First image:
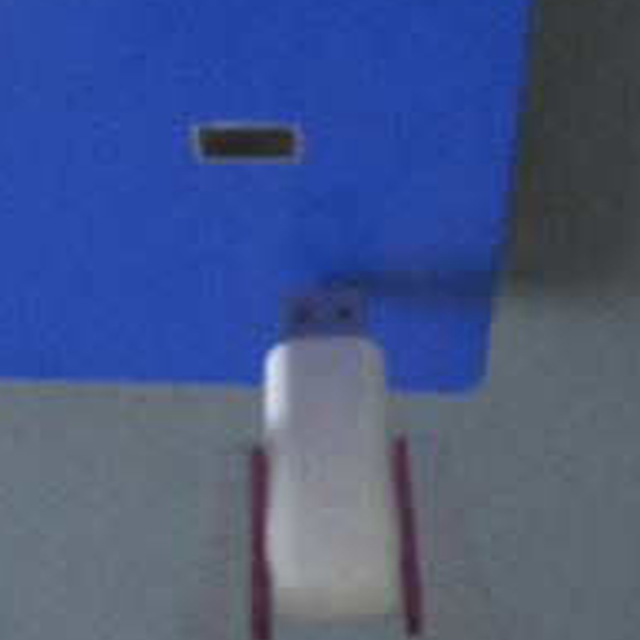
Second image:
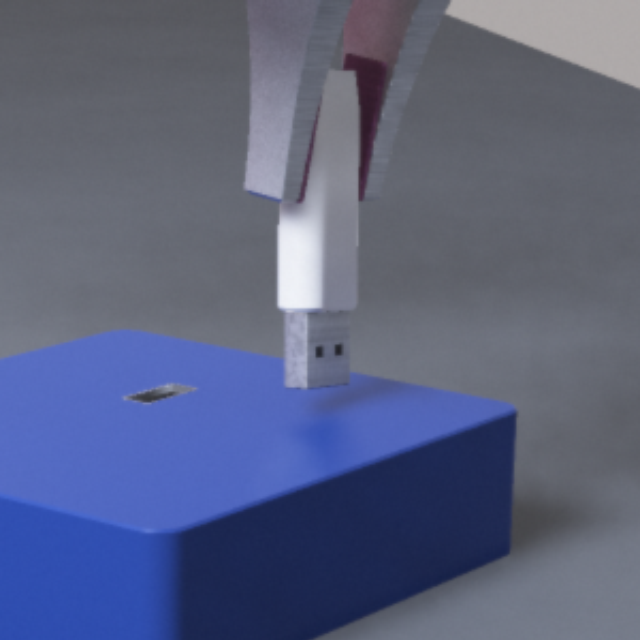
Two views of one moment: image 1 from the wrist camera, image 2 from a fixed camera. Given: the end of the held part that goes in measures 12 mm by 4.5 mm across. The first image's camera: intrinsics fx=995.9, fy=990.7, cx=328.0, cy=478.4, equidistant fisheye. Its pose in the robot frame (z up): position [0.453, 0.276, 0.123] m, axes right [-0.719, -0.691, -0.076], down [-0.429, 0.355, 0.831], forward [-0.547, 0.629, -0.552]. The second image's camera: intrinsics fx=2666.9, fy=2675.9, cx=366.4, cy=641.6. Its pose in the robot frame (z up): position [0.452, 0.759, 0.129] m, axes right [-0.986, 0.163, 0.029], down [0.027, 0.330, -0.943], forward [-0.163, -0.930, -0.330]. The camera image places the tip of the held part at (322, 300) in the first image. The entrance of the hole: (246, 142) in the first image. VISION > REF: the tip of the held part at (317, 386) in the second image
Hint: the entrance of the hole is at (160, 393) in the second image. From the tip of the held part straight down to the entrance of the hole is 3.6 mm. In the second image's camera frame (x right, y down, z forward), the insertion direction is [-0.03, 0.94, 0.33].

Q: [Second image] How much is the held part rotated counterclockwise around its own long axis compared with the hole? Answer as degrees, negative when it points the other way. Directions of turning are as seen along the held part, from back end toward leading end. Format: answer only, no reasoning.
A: 1
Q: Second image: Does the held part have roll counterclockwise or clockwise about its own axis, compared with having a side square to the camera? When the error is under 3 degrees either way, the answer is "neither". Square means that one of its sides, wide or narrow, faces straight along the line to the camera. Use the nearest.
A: Clockwise
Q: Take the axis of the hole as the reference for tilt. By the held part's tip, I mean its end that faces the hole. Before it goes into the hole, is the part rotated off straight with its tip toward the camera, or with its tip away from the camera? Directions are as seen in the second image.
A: It's rotated with its tip toward the camera.
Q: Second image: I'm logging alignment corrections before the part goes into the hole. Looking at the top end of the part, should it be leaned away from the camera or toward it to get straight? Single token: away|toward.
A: toward
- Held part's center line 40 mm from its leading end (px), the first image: (333, 534)
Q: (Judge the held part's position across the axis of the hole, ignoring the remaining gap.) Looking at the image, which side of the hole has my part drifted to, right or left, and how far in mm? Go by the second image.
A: Right, 24.9 mm
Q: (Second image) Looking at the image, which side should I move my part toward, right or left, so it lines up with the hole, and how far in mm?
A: Left, 24.9 mm
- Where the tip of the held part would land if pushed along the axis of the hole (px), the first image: (324, 282)
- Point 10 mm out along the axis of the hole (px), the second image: (160, 332)
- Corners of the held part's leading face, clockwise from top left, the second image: (283, 388), (326, 382), (350, 384), (307, 390)
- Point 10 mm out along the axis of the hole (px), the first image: (235, 193)
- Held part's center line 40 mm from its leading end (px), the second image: (319, 127)
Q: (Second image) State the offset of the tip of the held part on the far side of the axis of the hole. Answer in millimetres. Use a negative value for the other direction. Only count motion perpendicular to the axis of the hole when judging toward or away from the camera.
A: -7.9
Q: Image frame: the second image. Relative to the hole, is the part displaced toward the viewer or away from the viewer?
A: Toward the viewer
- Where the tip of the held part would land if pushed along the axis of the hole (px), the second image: (316, 408)
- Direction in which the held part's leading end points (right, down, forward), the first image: [-0.03, -0.77, 0.63]
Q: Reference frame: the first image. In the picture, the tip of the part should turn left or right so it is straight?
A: right
